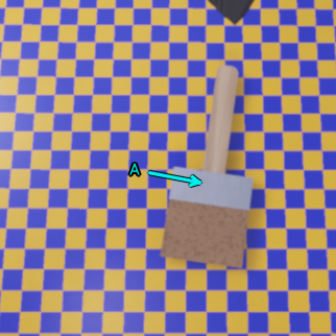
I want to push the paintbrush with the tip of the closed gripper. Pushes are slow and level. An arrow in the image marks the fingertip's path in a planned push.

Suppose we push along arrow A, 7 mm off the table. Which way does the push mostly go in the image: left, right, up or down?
right

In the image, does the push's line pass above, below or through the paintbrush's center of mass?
Through it

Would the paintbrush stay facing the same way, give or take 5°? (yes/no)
yes
